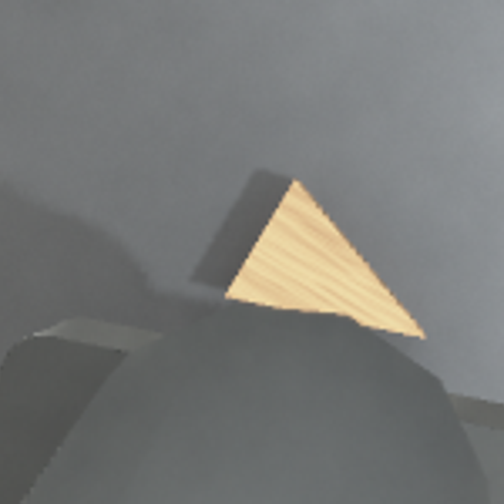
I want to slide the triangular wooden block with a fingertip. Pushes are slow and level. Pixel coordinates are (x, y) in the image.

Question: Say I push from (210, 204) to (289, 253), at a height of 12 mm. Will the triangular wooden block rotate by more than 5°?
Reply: No

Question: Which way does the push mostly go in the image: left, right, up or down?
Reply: right
